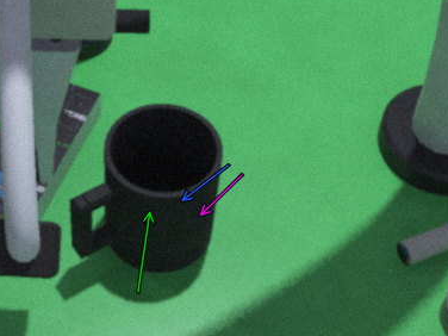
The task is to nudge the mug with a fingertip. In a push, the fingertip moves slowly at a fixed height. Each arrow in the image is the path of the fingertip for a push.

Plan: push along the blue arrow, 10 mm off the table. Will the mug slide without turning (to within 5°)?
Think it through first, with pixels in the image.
The push goes from (228, 165) to (182, 200).
In the image, it goes mostly left.
The center of mass is at (152, 198). Projected to the push's height, it's at (151, 222).
The push's line passes through the center of mass.
Pushing left, through the center of mass, slides it with almost no turn.
Answer: Yes.
